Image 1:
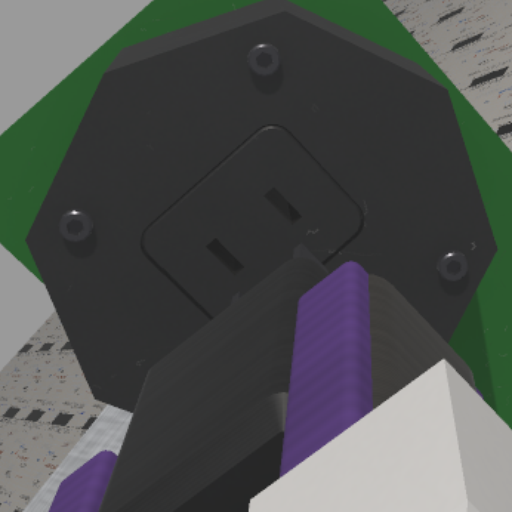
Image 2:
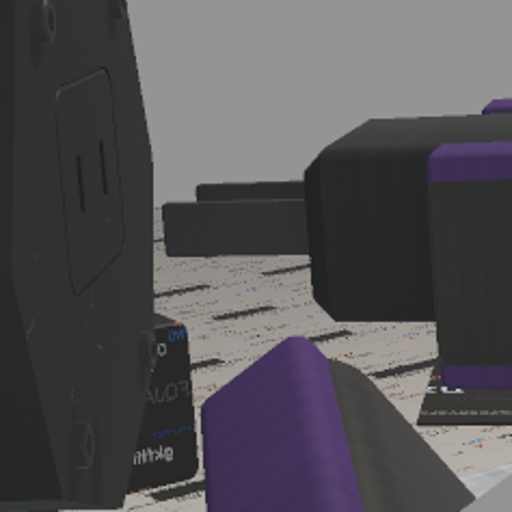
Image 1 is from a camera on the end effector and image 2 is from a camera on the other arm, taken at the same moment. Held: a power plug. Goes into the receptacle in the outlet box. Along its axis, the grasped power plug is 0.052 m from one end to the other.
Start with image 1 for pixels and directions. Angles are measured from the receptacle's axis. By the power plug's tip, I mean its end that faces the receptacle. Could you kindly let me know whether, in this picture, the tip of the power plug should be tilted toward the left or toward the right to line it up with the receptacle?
The tip should be tilted toward the left.
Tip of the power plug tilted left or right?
Right
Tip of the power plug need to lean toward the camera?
No
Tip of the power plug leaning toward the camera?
Yes
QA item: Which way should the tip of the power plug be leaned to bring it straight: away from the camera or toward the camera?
The tip should be leaned 5° away from the camera.
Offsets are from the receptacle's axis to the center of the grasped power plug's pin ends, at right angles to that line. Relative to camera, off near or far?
Far
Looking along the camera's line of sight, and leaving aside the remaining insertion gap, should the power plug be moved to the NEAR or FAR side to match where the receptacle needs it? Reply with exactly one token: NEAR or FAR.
NEAR
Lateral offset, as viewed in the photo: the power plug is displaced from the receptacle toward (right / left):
Right
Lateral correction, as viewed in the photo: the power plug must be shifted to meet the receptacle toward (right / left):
Left
